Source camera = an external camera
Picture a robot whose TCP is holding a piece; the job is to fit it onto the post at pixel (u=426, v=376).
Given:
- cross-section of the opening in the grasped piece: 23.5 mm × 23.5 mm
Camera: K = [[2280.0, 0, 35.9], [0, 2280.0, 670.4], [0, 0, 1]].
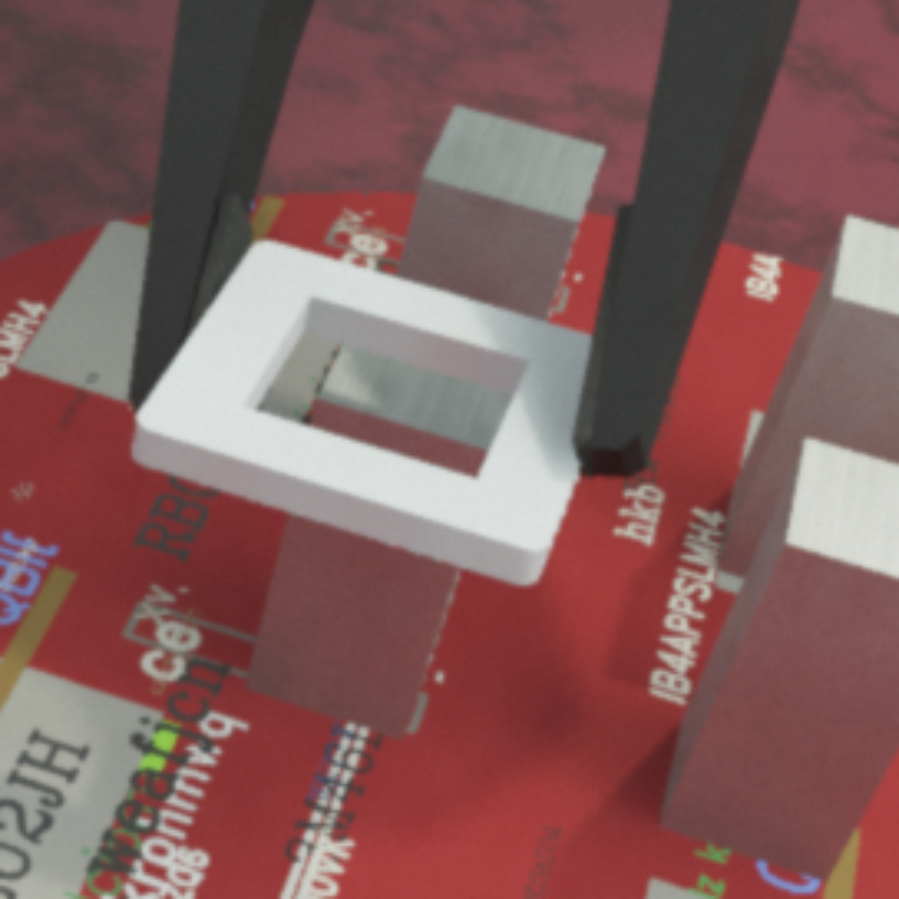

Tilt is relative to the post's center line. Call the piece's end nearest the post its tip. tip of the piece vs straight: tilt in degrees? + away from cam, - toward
-3°
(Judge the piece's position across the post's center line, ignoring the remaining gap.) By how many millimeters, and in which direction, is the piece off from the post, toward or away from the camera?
22.7 mm toward the camera
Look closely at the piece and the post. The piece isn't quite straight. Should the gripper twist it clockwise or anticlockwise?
anticlockwise
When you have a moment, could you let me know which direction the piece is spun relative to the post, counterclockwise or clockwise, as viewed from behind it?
Clockwise
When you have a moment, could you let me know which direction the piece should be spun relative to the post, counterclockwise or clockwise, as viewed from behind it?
Counterclockwise
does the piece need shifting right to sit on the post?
yes
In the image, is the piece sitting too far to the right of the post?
No
